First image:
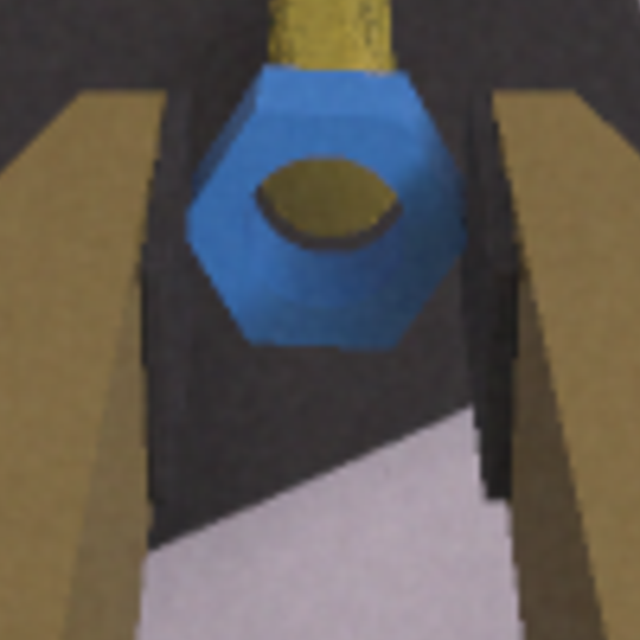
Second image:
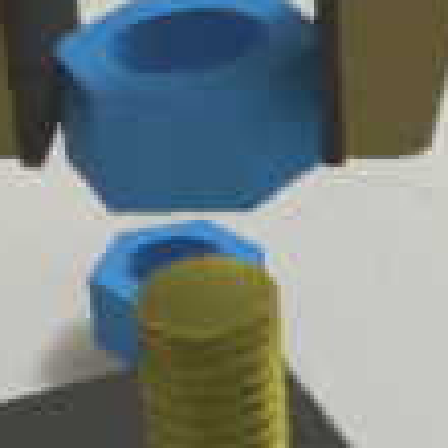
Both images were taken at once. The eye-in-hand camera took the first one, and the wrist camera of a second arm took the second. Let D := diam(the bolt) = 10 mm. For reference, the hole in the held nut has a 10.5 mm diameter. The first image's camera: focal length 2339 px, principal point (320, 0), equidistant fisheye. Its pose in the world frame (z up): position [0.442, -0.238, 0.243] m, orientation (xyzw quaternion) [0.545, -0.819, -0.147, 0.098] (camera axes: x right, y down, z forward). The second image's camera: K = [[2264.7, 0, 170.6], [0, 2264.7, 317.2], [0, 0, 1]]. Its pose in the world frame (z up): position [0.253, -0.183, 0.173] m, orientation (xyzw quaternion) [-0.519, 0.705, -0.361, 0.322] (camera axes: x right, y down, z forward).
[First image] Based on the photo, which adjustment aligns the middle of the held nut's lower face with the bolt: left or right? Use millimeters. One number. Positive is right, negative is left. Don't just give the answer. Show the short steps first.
Leading end at (330, 182), bolt at (331, 177)
Gap along the axis ≈ 8.2 mm
Pushed straight on, it lands at (329, 133)
Its miss has a component of 1.0 px left
Scale that way ≈ 14.27 px/mm
Offset = 1.0 / 14.27 = 0.1 mm
So: 0.1
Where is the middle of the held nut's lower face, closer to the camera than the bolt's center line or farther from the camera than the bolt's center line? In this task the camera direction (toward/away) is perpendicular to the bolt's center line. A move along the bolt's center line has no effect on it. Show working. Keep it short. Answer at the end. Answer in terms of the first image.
The first image: leading end at (330, 182), bolt at (331, 177)
The second image: leading end at (201, 158), bolt at (205, 290)
Let g be the gap along the axis, d the offset away from the first image's camera, and s the offset to the right in the first image
s ≈ -0.1 mm
In the first image it looks 0.3 mm out along the axis: 0.42 g + 0.91 d = 0.3
In the second image it looks 8.7 mm out along the axis: 0.85 g - 0.52 d - 0.08 s = 8.7
Solving: g = 8.1 mm, d = -3.4 mm
So: closer
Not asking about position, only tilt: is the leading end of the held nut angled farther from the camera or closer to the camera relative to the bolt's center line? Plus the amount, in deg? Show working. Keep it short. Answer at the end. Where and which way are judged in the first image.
If it were straight, the held nut would be seen about 25° from end-on
It's seen about 22° from end-on
Its rear end leans 25 - 22 = 3° closer to the camera, so its leading end points farther from the camera
So: 3° farther
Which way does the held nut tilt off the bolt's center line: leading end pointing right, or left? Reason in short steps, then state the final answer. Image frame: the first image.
Leading end at (330, 182)
10 mm back along its center line: (323, 242)
If it were straight, that would be at (331, 248)
The difference has a component of 7.3 px left
At about 15.96 px/mm, that's 7.3 / 15.96 = 0.5 mm
Its rear end leans asin(0.5 / 10) = 3° that way, so its leading end points right
So: right
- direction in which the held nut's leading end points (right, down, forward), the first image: [0.05, -0.31, 0.95]
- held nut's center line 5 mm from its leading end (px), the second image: (193, 89)
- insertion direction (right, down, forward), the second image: [0.08, 0.84, 0.53]
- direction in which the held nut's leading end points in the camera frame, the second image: [0.12, 0.86, 0.49]
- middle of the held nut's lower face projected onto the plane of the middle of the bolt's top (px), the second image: (210, 264)
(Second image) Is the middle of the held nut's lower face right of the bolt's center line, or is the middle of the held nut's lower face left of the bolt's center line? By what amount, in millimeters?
0.5 mm right
